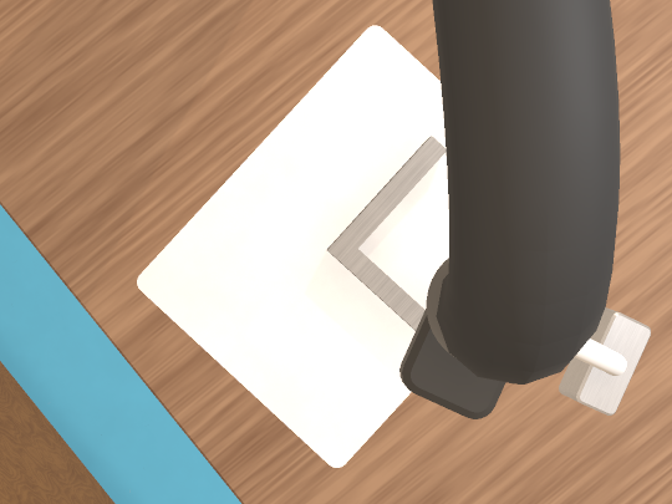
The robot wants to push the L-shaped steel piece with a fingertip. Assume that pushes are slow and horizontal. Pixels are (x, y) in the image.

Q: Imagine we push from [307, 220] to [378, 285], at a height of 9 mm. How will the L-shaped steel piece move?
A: It slides, and turns counterclockwise by about 35° (seen from above).
